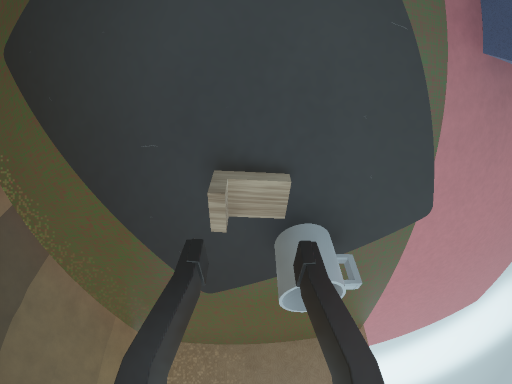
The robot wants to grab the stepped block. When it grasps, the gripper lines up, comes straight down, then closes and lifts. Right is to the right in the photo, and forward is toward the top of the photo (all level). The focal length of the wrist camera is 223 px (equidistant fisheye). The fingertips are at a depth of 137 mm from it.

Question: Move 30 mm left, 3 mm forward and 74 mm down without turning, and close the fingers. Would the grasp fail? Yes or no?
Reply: No

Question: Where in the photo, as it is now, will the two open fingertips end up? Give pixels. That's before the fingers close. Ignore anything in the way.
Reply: (187, 184) and (250, 185)
